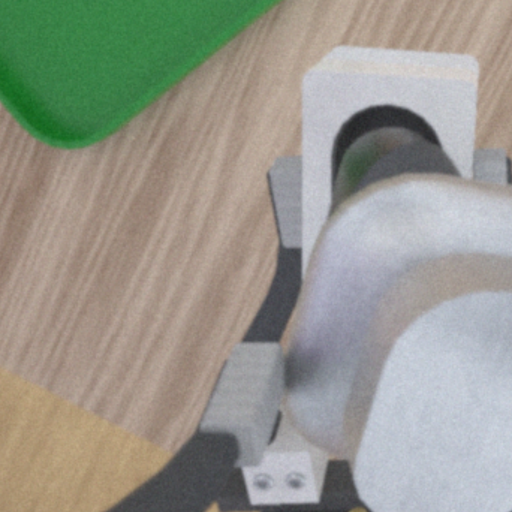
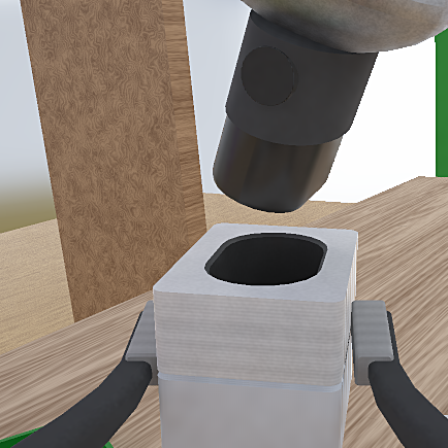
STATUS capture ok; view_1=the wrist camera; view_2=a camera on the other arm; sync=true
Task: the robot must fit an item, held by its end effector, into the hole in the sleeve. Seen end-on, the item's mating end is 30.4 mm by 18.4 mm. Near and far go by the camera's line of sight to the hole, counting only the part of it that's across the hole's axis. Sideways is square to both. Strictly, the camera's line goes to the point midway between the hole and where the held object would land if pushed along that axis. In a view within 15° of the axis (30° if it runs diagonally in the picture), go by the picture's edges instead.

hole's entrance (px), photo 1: (386, 190)
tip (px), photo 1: (379, 200)
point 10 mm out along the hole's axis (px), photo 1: (381, 204)
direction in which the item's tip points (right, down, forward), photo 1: [-0.31, -0.53, 0.79]
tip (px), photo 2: (271, 178)
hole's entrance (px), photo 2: (269, 256)
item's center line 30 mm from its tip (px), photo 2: (319, 29)
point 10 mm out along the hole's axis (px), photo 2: (269, 207)
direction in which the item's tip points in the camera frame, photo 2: [-0.31, 0.80, 0.51]
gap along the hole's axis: 15.2 mm
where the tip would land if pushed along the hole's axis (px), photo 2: (271, 252)
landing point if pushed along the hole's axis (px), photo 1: (387, 179)
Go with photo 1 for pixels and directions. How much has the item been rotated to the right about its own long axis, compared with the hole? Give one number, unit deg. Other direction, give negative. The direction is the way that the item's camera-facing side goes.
12
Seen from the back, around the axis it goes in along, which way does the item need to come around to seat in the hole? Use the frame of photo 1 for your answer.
Counterclockwise
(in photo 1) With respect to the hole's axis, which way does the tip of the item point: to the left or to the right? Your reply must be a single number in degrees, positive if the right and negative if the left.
-21
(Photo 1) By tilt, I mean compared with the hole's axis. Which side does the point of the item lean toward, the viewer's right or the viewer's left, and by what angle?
The viewer's left, 21°
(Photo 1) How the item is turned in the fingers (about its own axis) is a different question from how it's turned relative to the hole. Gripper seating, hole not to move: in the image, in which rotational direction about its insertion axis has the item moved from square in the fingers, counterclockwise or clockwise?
Clockwise
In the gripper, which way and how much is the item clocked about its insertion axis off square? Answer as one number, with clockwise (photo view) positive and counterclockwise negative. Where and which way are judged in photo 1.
19°
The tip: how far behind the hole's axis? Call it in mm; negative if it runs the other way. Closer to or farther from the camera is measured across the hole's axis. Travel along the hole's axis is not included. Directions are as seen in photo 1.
-2.1
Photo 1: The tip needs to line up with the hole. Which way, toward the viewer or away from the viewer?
away
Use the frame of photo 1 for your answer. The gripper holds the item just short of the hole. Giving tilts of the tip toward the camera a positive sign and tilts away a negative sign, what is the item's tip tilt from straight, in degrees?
+5°
